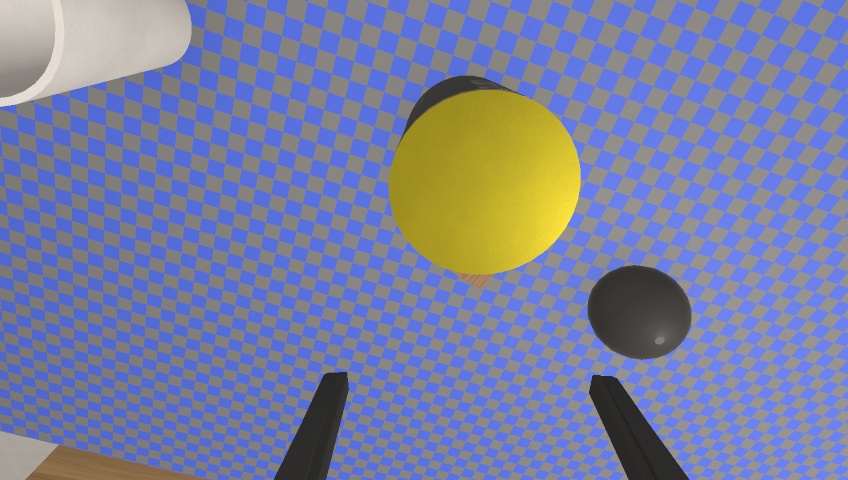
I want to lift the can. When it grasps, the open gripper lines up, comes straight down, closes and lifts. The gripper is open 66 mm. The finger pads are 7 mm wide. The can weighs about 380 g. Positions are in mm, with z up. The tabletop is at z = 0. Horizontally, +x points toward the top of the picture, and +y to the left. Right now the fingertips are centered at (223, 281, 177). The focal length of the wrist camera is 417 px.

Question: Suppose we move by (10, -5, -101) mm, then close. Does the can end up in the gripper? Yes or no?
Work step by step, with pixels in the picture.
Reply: Open fingertips: (396, 217) and (532, 218)
Their height above the table: 77 mm
Way in: a finger hits the can at (552, 240).
Answer: No

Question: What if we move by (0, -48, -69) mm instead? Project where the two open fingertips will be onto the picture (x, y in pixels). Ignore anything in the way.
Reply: (490, 265) and (647, 266)

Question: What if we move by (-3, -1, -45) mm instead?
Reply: (374, 299) and (550, 301)

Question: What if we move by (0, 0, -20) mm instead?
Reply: (360, 334) and (567, 336)

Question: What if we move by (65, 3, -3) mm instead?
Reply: (314, 137) and (620, 137)
